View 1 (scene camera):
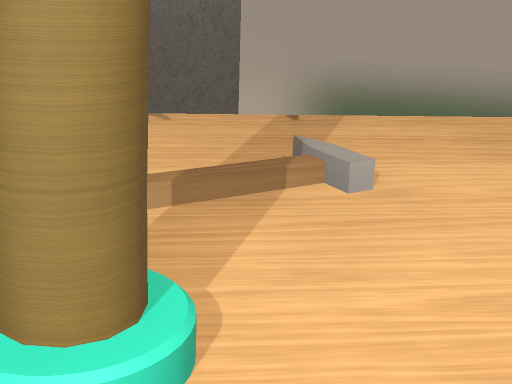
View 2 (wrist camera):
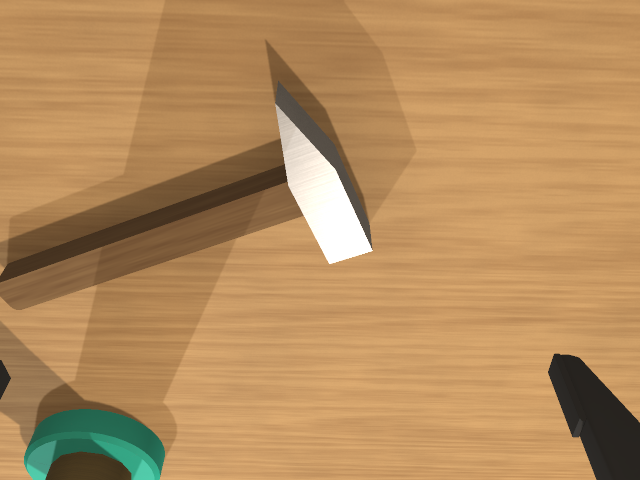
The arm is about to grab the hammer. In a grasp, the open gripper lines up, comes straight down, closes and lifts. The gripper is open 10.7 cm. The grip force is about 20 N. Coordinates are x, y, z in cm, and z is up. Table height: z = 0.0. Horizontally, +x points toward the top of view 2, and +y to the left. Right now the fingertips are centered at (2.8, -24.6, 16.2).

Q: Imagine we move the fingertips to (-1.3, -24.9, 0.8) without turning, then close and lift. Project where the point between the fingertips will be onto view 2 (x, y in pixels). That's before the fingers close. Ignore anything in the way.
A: (308, 153)

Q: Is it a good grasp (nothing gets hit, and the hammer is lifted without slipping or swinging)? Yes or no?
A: Yes

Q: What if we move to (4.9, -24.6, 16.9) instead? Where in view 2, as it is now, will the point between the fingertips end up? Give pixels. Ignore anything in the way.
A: (269, 313)

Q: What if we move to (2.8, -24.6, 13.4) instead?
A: (284, 270)
